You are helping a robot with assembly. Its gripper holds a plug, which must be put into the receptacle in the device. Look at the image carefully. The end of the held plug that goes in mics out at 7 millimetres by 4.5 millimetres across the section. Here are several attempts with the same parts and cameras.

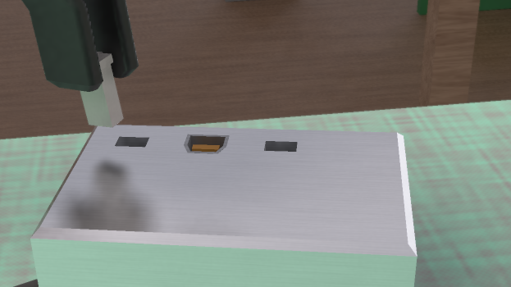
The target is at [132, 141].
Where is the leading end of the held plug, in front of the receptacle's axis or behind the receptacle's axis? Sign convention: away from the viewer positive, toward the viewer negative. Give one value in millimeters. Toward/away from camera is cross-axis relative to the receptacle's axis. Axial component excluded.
-1
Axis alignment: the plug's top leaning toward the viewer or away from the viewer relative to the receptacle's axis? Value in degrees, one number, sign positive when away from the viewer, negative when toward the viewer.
1.5
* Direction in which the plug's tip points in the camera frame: [0.16, 0.85, 0.50]
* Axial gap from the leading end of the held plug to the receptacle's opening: 6 mm

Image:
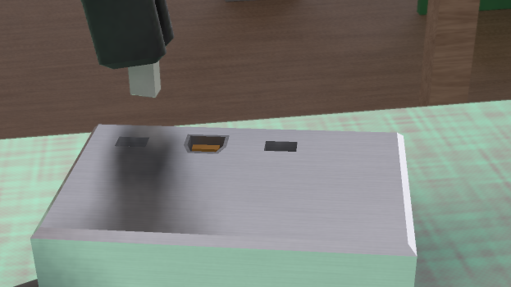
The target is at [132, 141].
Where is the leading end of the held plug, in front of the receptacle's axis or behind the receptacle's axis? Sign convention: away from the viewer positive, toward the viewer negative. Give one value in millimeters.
26
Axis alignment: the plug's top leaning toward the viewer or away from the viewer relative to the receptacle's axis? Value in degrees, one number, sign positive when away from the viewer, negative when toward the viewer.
-6.7
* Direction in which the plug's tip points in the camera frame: [0.02, 0.79, 0.61]
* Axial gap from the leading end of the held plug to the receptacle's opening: 1 mm

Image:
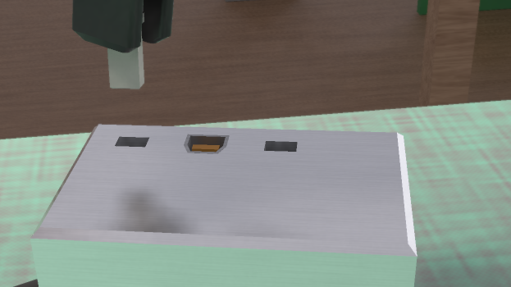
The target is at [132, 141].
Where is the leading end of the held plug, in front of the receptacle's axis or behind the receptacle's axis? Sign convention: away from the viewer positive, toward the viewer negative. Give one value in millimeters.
-1
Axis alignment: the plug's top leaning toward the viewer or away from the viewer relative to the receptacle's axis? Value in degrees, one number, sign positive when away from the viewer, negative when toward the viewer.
7.5
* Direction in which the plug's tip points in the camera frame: [0.02, 0.92, 0.39]
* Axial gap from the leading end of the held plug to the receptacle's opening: 15 mm

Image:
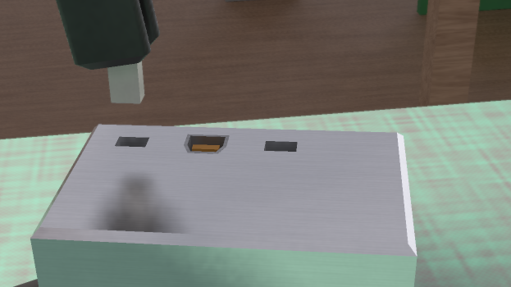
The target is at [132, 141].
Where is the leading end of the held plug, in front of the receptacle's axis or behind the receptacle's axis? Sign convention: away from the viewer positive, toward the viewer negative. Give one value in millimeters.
0
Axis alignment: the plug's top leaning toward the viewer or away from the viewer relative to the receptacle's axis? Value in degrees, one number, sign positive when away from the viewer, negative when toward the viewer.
0.0
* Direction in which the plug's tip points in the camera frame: [0.04, 0.86, 0.51]
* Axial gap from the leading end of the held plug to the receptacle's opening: 11 mm
